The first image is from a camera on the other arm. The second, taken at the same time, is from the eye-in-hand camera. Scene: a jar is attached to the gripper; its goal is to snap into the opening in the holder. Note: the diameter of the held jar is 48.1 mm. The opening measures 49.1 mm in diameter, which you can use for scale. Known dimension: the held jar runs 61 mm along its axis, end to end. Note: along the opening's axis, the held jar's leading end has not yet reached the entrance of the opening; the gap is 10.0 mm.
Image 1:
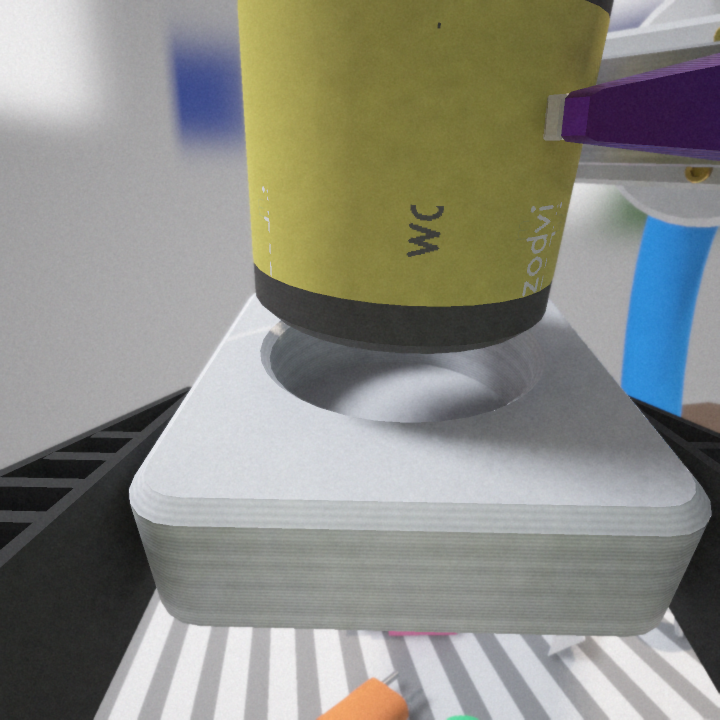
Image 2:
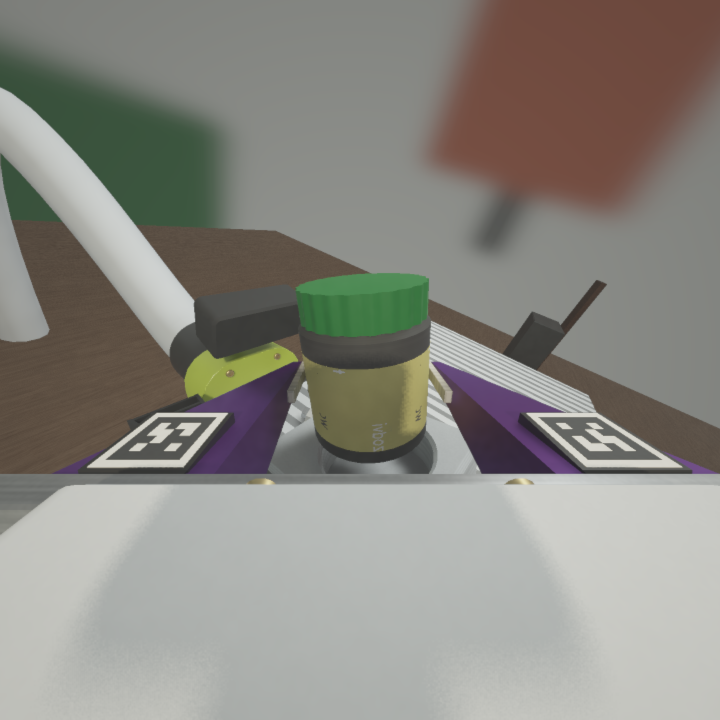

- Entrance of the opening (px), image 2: [376, 446]
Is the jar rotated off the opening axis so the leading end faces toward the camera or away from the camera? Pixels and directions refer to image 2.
Away
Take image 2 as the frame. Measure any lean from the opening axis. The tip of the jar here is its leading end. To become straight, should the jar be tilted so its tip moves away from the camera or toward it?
It should be tilted so its tip moves toward the camera.
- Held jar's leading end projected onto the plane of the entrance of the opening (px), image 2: [371, 442]
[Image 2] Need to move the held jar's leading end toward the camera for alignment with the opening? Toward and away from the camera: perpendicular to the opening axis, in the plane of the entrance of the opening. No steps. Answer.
Yes
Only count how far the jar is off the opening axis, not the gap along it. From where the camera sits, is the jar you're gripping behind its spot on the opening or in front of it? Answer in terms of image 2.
Behind
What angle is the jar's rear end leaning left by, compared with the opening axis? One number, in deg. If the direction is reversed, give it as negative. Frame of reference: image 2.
0
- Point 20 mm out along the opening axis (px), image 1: [405, 235]
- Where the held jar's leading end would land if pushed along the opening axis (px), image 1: [396, 350]
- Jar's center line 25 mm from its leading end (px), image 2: [366, 373]
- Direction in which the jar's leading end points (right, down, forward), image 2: [0.07, 0.92, 0.39]
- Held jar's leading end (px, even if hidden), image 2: [369, 423]
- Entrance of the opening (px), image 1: [401, 341]
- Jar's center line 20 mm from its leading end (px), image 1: [407, 175]
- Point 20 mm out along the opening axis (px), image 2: [374, 407]
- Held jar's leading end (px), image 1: [398, 298]
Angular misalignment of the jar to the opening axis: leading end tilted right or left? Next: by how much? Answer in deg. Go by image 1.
Left, 2 deg
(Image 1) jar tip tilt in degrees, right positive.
-2
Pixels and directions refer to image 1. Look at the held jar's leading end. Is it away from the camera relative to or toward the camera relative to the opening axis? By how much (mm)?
Toward, 4 mm
